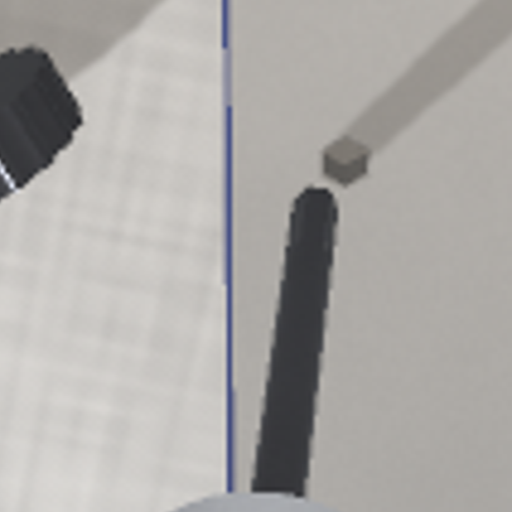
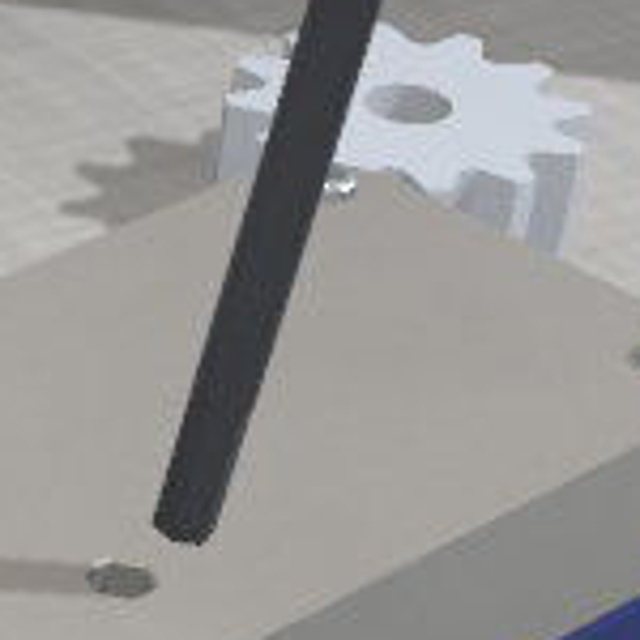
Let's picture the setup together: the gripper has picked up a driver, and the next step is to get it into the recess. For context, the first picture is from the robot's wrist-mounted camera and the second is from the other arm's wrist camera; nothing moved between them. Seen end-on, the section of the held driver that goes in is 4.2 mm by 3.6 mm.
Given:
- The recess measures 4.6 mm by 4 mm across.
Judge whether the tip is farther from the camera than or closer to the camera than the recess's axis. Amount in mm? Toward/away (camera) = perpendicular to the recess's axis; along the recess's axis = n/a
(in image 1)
Farther, 2.0 mm
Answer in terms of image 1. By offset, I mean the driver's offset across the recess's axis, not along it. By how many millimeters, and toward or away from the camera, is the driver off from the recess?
2.0 mm away from the camera.
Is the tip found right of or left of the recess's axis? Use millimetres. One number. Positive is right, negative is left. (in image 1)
-2.8
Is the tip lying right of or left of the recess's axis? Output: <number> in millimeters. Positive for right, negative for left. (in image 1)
-2.8
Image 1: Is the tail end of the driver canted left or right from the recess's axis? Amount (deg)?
Left, 4.3 degrees
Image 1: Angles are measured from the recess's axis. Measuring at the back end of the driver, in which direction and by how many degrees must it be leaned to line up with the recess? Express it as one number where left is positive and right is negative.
-4.3°
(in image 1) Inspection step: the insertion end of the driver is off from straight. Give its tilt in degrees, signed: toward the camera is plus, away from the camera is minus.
6.0°
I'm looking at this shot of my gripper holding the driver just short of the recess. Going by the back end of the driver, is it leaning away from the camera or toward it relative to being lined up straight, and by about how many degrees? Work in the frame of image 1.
Away from the camera, 6.0°
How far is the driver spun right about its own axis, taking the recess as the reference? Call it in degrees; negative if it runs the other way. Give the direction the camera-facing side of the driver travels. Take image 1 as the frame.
-20.0
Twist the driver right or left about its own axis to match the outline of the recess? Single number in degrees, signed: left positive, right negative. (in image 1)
-20.0
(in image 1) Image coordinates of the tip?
(315, 203)
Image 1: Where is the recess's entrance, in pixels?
(345, 163)
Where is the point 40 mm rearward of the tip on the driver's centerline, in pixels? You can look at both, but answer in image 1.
(280, 473)
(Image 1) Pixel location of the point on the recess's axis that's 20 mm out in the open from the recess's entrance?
(349, 260)
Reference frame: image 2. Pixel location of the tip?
(181, 530)
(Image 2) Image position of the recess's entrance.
(121, 577)
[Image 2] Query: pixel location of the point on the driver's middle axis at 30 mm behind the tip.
(310, 113)
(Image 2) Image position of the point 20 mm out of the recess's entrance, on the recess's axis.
(160, 312)
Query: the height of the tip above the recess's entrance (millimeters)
4.3 mm
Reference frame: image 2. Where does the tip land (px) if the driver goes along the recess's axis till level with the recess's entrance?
(173, 585)
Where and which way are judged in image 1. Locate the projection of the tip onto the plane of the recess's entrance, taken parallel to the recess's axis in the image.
(315, 184)
